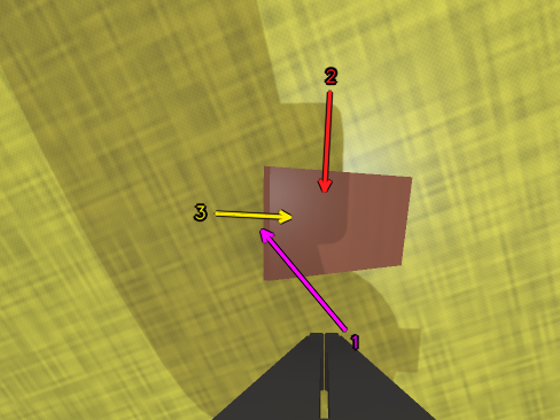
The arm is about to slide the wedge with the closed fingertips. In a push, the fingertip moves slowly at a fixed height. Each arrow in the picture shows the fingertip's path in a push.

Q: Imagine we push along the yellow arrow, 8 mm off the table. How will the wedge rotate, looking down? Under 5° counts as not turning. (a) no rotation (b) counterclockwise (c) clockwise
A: a
